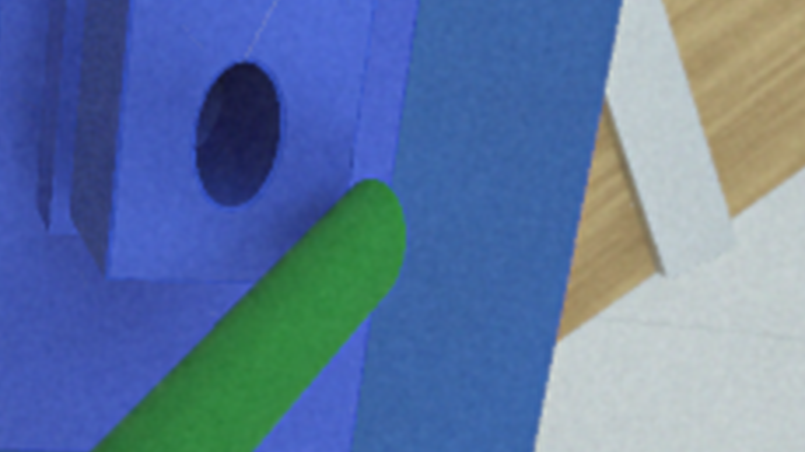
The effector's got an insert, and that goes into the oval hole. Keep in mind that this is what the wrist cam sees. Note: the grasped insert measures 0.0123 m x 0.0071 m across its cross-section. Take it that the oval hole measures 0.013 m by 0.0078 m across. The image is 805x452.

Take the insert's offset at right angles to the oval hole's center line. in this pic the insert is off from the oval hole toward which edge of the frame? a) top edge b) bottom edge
b

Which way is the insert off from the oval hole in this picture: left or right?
right

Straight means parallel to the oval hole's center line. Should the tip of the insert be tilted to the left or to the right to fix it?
The tip should be tilted to the left.

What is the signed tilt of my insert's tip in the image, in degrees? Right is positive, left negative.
33°

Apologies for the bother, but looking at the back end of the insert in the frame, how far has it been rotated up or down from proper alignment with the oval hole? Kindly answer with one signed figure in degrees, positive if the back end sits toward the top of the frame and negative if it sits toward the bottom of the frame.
-9°

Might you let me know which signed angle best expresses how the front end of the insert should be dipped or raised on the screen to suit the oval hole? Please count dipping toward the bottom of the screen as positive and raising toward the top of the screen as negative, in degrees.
+9°

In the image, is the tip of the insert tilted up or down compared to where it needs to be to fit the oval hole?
up
